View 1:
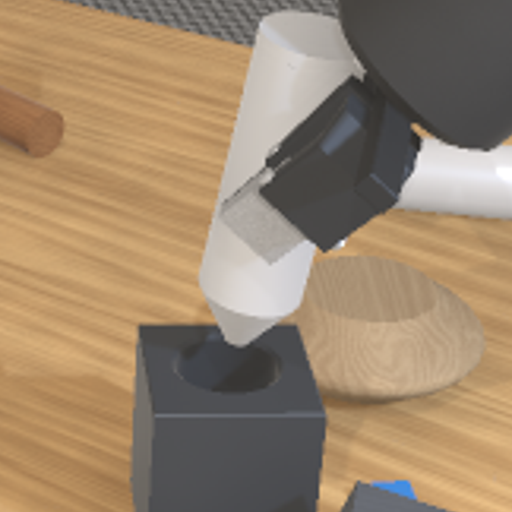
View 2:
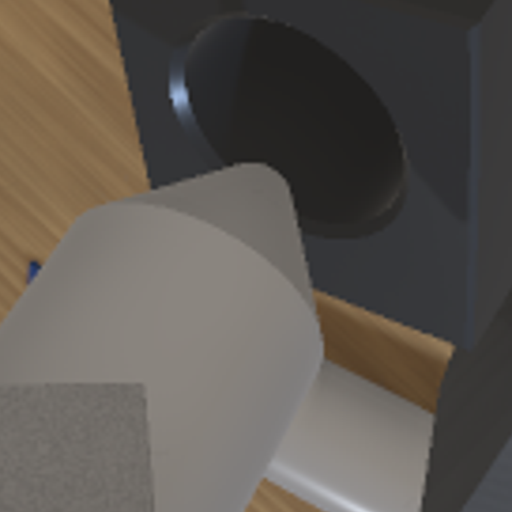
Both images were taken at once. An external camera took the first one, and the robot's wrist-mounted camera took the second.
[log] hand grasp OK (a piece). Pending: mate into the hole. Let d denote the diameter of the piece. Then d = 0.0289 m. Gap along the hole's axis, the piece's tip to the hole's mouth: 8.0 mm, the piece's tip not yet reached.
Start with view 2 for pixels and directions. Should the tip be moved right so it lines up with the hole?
No

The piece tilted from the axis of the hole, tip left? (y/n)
Yes

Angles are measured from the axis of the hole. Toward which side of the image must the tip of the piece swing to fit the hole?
Right
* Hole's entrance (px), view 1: (226, 362)
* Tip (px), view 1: (236, 339)
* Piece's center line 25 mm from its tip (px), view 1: (255, 265)
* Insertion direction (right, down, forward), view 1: [0.02, 0.88, 0.48]
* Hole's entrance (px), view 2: (284, 132)
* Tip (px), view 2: (262, 184)
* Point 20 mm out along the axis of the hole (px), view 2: (182, 249)
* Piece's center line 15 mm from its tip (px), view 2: (201, 287)
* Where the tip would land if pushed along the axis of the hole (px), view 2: (300, 138)
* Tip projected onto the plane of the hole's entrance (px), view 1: (234, 363)
